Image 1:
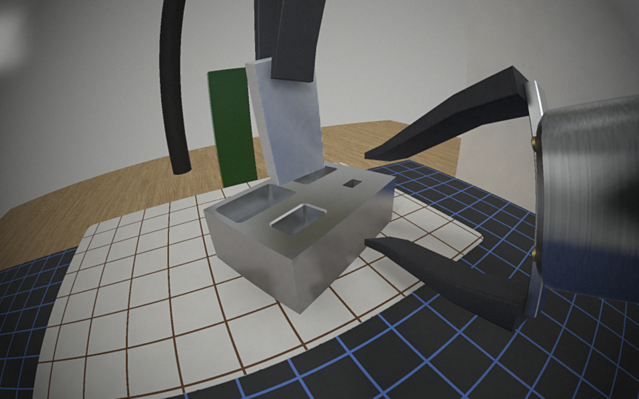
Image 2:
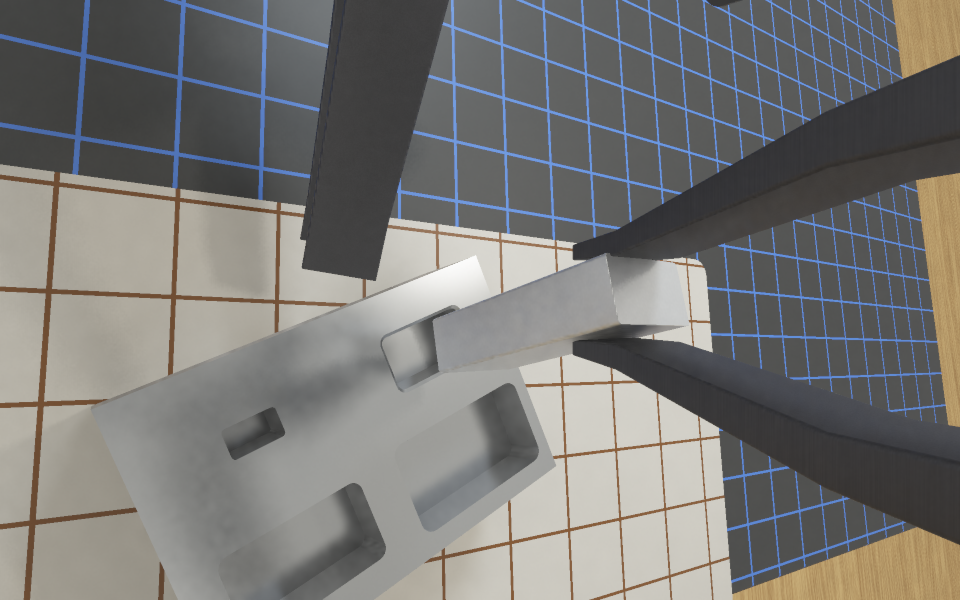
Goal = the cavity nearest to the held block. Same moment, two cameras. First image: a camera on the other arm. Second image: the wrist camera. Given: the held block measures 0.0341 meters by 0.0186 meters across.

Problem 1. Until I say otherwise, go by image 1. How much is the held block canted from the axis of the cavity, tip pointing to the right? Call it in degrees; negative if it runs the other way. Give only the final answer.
5

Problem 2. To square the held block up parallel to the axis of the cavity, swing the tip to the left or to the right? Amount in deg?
5° left

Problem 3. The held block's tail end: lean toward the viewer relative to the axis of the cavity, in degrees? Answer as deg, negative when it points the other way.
10

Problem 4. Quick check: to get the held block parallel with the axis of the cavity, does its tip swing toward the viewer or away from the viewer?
Toward

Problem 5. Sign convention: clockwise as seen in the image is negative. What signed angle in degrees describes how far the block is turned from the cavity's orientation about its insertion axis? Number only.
-21

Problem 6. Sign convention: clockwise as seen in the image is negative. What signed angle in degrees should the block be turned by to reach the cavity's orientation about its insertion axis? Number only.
21

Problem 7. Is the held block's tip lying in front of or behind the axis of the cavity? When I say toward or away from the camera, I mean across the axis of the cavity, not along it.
Behind

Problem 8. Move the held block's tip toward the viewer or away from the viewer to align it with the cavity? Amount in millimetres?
2 mm toward

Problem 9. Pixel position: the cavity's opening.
(298, 217)

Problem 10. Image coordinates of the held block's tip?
(296, 170)

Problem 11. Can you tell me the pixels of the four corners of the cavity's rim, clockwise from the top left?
(269, 224), (304, 203), (326, 211), (292, 234)

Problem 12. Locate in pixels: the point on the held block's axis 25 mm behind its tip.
(290, 135)

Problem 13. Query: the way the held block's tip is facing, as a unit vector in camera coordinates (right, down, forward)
[0.08, 0.79, 0.61]

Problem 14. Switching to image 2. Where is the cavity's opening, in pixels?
(430, 347)

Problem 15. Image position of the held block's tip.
(473, 345)

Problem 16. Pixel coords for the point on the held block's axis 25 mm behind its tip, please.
(523, 330)

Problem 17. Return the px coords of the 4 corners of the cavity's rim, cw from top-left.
(381, 340), (456, 306), (475, 353), (402, 391)

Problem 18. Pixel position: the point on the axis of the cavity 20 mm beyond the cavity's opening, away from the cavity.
(455, 344)

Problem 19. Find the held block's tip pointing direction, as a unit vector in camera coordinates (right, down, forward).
[-0.65, 0.25, 0.72]

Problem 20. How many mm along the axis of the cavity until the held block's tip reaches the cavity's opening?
35 mm

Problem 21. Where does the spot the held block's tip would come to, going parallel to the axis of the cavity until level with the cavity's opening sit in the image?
(427, 350)

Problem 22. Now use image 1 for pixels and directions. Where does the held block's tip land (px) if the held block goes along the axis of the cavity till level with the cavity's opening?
(299, 216)
